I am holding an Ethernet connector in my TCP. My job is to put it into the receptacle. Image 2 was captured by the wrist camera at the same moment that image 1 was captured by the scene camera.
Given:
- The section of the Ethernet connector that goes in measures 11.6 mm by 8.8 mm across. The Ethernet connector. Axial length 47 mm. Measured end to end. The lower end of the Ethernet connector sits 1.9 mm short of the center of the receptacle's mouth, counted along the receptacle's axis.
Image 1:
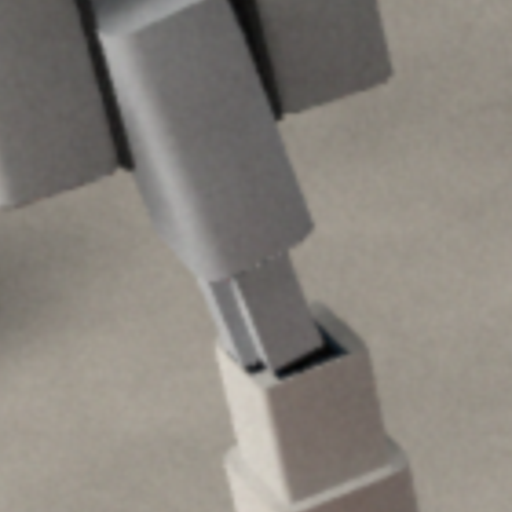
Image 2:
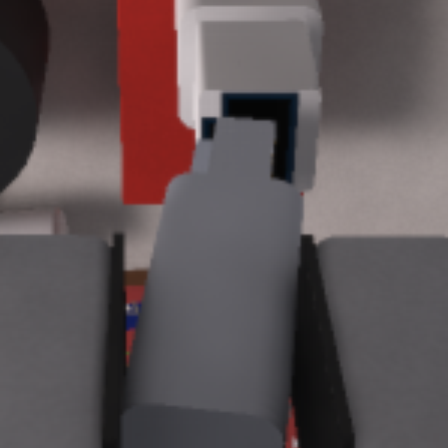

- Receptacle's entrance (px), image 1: [290, 343]
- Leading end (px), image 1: [278, 338]
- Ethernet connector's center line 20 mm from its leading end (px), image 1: [221, 195]
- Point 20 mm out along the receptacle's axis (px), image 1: [257, 191]
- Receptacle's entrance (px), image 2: [258, 142]
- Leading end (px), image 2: [244, 159]
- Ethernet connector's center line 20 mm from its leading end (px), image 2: [228, 273]
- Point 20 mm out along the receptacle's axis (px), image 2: [271, 253]
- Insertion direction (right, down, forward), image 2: [-0.01, -0.55, 0.84]
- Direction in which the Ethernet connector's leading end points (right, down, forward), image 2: [0.13, -0.55, 0.83]
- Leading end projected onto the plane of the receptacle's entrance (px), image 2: [243, 150]
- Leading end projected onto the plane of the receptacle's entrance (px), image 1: [281, 352]
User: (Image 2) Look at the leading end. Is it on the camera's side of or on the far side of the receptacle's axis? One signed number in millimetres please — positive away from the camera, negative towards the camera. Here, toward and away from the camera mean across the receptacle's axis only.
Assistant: 0.9
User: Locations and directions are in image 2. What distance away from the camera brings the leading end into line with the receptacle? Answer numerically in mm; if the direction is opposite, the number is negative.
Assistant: -0.9
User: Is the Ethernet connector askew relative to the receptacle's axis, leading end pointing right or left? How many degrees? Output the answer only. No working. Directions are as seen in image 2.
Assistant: 8° right
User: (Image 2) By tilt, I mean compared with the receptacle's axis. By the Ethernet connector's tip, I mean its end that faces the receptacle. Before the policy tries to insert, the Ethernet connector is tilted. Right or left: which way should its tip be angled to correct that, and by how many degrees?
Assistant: Left, 8 degrees
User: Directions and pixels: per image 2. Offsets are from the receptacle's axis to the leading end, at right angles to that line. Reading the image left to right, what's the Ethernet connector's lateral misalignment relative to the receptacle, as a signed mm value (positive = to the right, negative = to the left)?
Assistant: -1.8 mm
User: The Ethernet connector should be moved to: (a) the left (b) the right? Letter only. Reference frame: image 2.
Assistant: b
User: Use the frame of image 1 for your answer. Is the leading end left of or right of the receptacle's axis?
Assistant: Left
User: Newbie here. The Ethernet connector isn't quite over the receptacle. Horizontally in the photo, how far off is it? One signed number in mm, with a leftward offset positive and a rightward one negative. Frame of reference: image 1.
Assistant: +1.3 mm
